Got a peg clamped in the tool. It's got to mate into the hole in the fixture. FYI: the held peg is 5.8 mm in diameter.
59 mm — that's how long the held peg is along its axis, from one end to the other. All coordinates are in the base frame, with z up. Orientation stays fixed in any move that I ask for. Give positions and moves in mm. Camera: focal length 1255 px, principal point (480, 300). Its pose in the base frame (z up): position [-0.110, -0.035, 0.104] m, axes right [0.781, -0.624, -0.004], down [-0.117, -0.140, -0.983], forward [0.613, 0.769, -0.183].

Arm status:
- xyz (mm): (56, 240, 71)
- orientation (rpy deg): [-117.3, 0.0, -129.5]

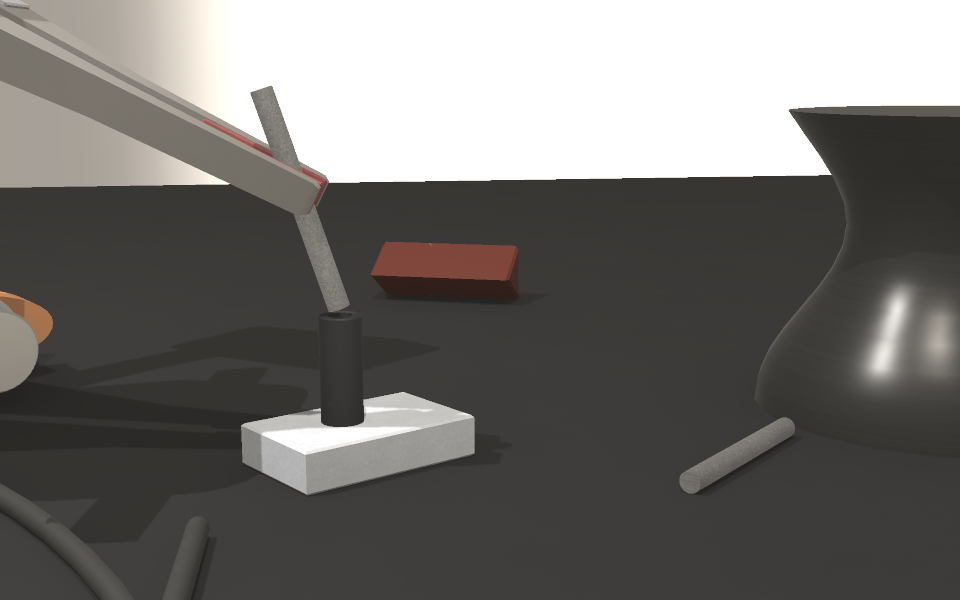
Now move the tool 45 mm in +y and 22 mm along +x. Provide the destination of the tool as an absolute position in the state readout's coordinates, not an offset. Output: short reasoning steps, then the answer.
Now at (56, 240, 71)
Move by (22, 45, 0)
x: 56 + 22 = 78
y: 240 + 45 = 285
z: 71 + 0 = 71
Answer: (78, 285, 71)

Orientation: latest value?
[-117.3, 0.0, -129.5]
